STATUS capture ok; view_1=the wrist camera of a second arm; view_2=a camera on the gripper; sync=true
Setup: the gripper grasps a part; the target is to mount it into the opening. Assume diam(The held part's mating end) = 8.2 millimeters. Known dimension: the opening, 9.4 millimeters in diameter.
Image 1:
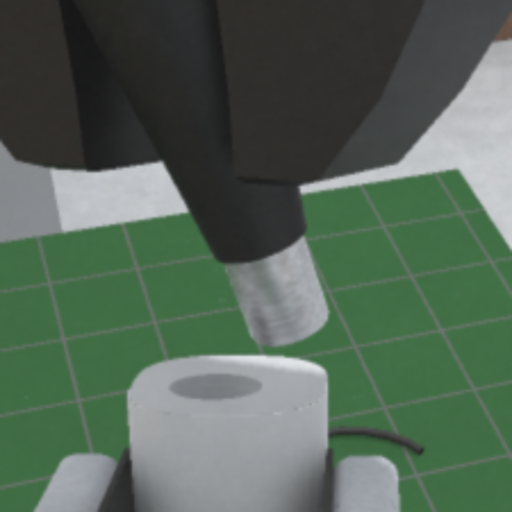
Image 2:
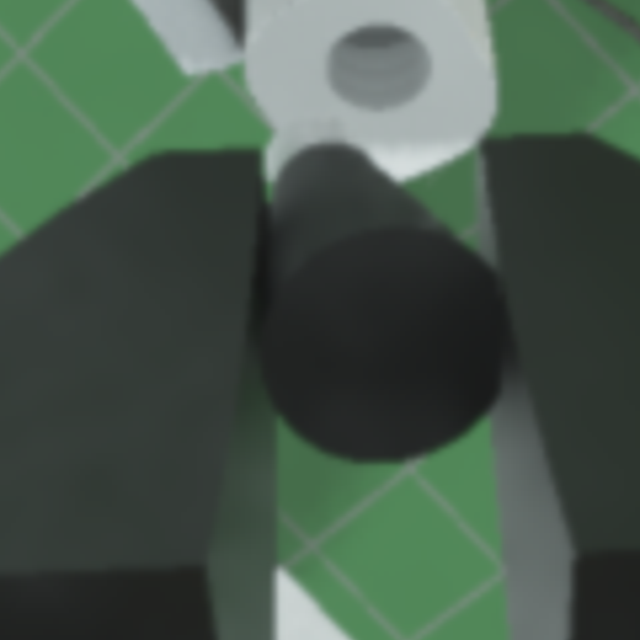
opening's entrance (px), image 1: [215, 386]
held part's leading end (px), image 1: [290, 325]
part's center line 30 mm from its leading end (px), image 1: [184, 28]
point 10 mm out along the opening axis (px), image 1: [211, 288]
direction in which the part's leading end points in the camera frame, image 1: [0.27, 0.78, 0.57]
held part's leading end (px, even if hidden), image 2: [313, 158]
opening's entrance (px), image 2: [378, 68]
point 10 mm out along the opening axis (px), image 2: [382, 139]
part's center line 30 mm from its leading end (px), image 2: [370, 300]
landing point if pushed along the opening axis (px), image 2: [313, 116]
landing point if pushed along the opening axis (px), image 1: [291, 381]
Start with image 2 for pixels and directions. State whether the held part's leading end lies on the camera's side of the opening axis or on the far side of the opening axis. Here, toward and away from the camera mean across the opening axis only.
far side
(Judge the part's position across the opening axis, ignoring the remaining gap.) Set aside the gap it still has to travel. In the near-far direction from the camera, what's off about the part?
It's too far from the camera.
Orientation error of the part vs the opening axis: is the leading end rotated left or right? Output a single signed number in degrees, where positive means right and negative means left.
-8.1
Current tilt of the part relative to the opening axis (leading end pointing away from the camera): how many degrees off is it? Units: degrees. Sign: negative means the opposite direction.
19.9
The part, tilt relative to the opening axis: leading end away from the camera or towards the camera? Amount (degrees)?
away, 19.9°
